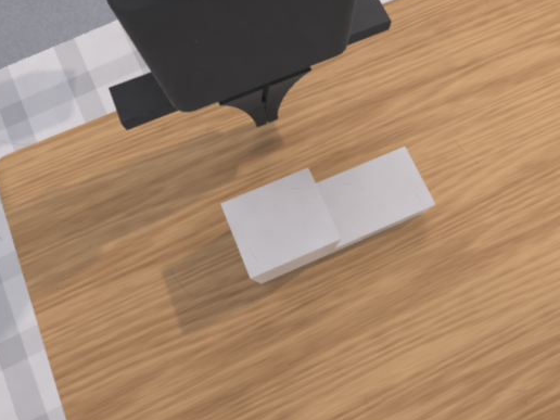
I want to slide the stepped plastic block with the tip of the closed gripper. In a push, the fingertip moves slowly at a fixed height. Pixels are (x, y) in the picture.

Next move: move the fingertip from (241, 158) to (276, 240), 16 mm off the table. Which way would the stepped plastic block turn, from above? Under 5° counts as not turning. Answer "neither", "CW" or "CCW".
CCW
